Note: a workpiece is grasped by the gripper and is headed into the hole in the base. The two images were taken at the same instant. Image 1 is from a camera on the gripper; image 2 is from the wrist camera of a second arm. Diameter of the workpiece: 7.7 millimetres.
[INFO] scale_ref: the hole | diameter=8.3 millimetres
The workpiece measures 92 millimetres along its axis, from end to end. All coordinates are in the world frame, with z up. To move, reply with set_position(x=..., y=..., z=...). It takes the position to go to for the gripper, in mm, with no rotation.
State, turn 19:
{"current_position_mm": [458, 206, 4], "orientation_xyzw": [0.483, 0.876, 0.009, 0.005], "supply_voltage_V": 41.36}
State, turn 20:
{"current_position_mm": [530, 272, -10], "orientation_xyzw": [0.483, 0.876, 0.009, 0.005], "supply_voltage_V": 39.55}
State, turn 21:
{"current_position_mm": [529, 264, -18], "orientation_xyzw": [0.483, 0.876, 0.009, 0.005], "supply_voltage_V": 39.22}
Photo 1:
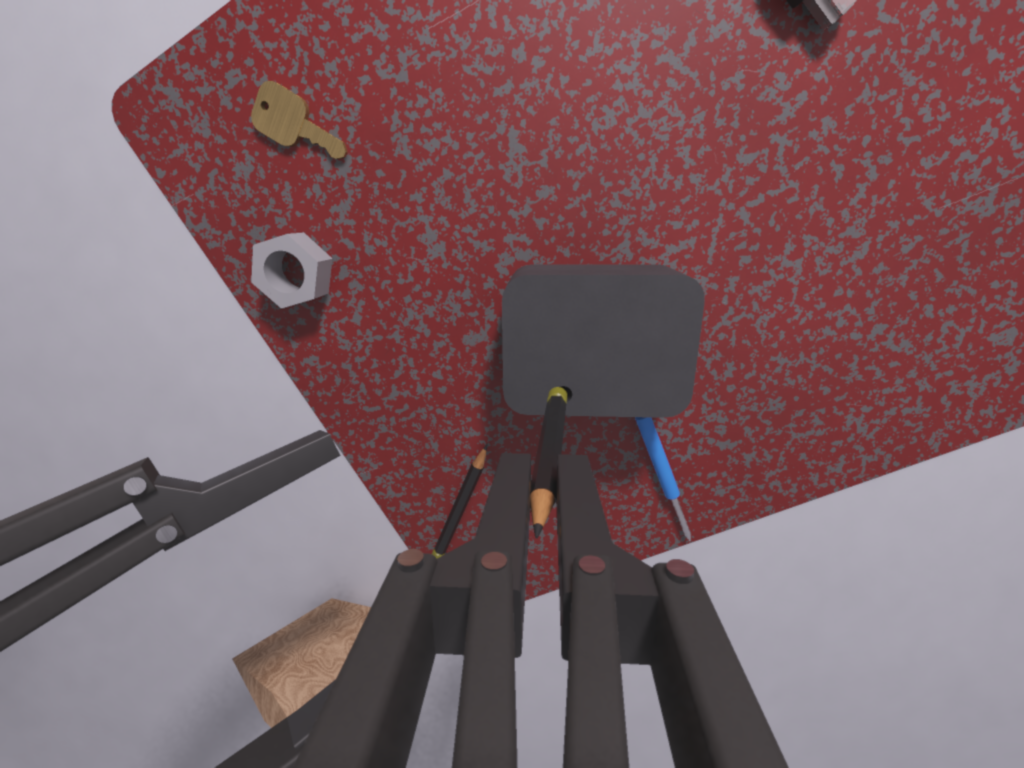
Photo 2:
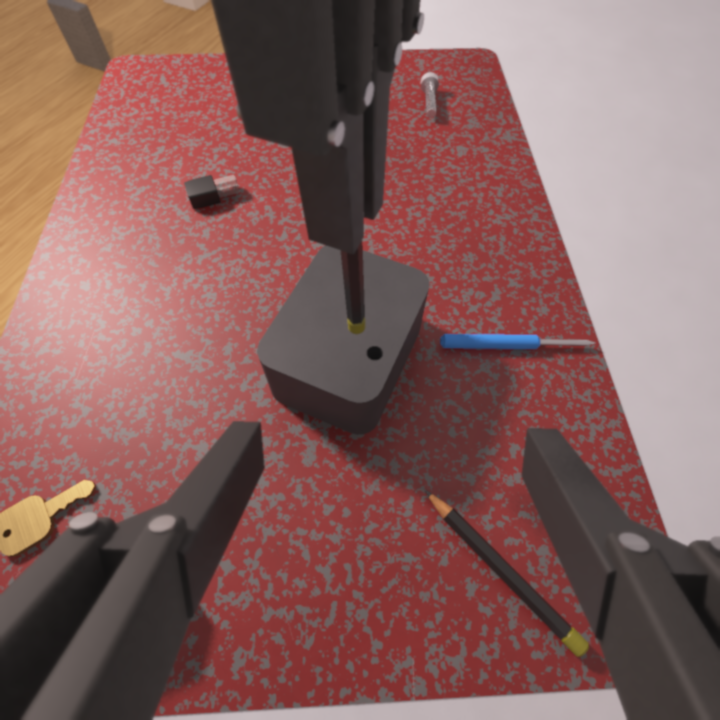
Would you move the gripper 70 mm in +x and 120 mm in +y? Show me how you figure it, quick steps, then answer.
Now at [529, 264, -18]
Move by [70, 120, 0]
x: 529 + 70 = 599
y: 264 + 120 = 384
z: -18 + 0 = -18
Final answer: set_position(x=599, y=384, z=-18)
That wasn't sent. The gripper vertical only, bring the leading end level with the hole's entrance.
set_position(x=529, y=264, z=-40)
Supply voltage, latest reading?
39.22 V
